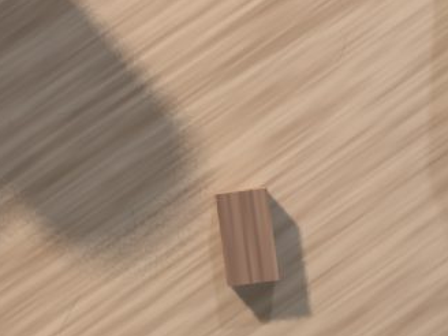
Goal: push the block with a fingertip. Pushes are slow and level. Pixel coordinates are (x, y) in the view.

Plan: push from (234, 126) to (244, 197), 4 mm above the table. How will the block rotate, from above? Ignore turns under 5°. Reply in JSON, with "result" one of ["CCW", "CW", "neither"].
{"result": "neither"}
